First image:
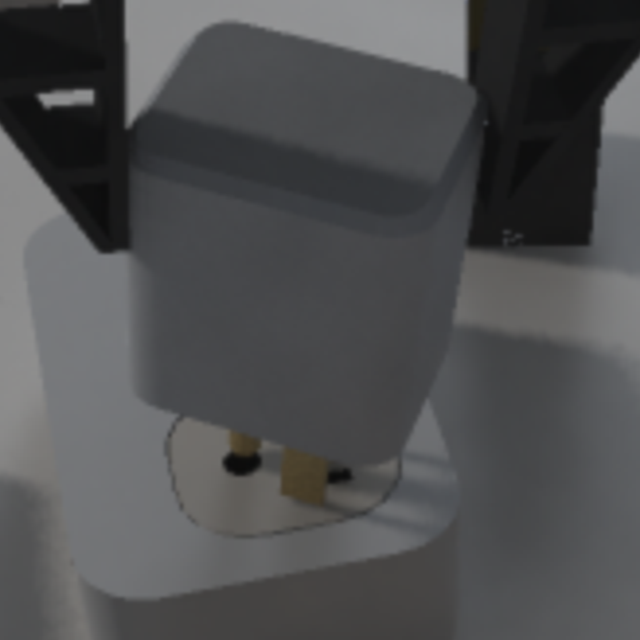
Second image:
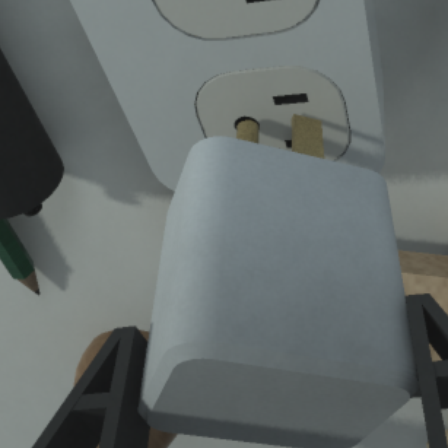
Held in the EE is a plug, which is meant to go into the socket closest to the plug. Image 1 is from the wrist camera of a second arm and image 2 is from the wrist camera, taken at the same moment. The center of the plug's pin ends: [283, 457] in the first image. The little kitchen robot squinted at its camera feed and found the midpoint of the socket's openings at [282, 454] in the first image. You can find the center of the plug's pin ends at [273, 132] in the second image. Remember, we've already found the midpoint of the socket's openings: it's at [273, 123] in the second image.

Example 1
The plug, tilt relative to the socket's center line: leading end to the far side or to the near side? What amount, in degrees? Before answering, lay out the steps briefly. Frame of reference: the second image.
If it were straight, the plug would be seen about 44° from end-on
It's seen about 45° from end-on
Its back end leans 45 - 44 = 1° to the far side, so its leading end points to the near side
=> Near side, 1°
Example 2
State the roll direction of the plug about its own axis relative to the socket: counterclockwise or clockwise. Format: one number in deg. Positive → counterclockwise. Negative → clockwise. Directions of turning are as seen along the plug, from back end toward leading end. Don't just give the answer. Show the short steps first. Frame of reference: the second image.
Across its leading end, its midline runs from [237, 124] to [309, 141]
Matched to the socket, that would run from [237, 138] to [311, 127]
So it's rolled about 31° clockwise
=> -31
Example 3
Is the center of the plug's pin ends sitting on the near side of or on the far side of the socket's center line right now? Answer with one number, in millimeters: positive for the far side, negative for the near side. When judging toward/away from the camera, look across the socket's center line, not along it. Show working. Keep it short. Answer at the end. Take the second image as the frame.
The second image: leading end at [273, 132], socket at [273, 123]
The first image: leading end at [283, 457], socket at [282, 454]
Let g be the gap along the axis, d the offset away from the second image's camera, and s the offset to the right in the second image
s ≈ 0.5 mm
In the second image it looks 1.9 mm out along the axis: 0.68 g + 0.73 d = 1.9
In the first image it looks -0.4 mm out along the axis: 0.71 g - 0.69 d - 0.14 s = -0.4
Solving: g = 1.1 mm, d = 1.6 mm
=> +1.6
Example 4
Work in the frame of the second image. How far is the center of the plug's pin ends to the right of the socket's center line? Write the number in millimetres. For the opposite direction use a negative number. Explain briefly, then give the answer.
Leading end at [273, 132], socket at [273, 123]
Gap along the axis ≈ 1.1 mm
Pushed straight in, it lands at [274, 129]
Its miss has a component of 2.2 px right
Scale that way ≈ 4.59 px/mm
Offset = 2.2 / 4.59 = 0.5 mm
=> +0.5
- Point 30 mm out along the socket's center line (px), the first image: [268, 292]
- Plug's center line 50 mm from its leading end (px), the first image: [303, 176]
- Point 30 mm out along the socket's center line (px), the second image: [255, 234]
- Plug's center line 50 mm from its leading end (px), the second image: [274, 353]
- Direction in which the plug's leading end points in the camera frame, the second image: [0.00, -0.70, 0.72]
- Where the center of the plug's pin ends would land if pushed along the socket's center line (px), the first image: [284, 462]
